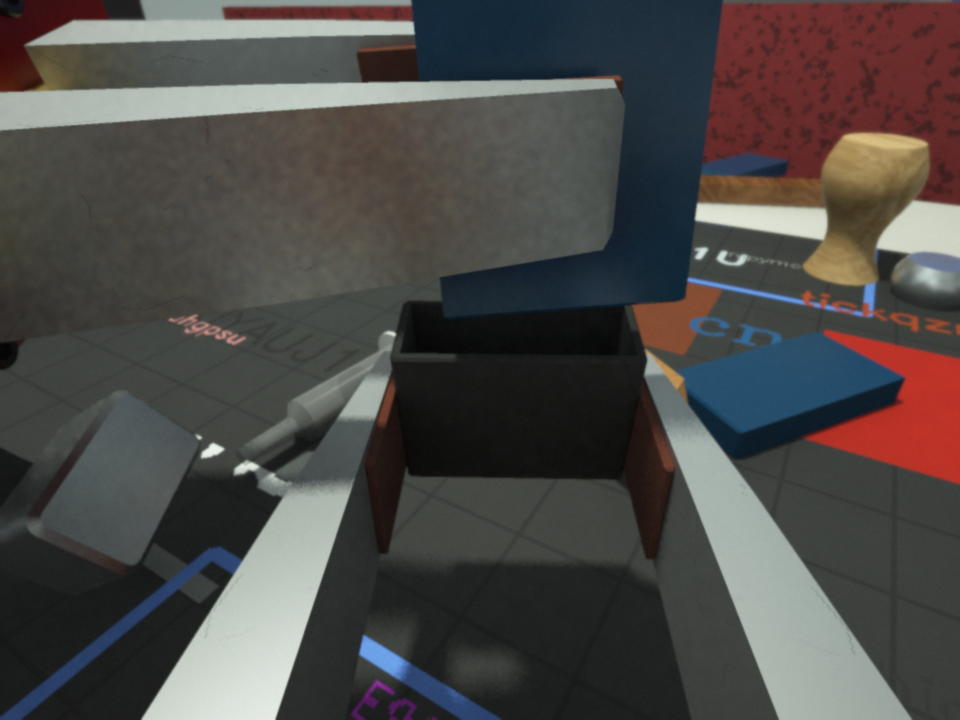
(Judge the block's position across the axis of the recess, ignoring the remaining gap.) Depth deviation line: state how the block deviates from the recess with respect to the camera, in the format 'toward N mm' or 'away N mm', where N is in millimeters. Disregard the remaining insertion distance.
toward 4 mm

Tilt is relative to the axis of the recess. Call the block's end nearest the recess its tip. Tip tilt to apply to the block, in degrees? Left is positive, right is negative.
+4°

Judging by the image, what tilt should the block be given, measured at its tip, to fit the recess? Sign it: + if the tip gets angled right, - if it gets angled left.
-4°

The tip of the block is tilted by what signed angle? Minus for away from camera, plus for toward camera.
+10°

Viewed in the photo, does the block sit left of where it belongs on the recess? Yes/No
No

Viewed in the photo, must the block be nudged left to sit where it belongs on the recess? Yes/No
Yes

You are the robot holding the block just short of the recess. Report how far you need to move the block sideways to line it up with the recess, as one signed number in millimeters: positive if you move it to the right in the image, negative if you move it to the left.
-6 mm

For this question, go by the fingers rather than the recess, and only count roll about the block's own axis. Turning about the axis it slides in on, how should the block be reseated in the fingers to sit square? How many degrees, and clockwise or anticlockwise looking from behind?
5 degrees clockwise

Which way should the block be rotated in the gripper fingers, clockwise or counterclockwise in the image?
Clockwise

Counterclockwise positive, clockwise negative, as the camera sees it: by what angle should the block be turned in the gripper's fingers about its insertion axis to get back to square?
-5°

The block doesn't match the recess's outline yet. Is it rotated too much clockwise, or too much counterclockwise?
It's rotated too much counterclockwise.

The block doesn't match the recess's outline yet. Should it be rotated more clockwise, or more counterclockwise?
It should be rotated more clockwise.
